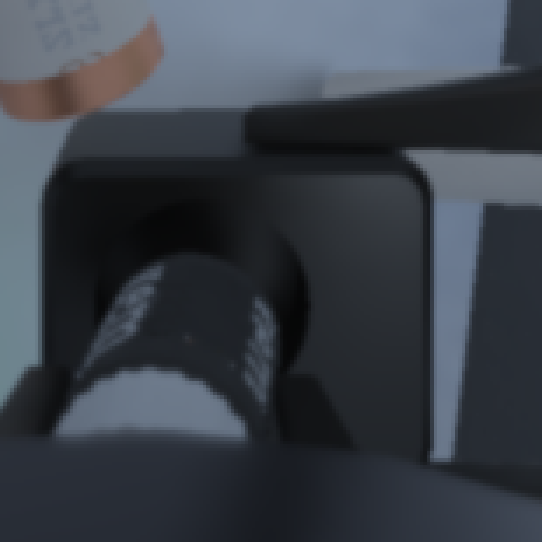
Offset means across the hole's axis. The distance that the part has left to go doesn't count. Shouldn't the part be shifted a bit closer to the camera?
Yes
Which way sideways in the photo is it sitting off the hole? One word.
left
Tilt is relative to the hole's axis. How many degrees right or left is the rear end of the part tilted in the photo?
9° left.
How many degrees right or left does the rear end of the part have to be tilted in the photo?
9° right.
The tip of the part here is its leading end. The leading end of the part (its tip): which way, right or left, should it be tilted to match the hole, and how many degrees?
Left, 9°
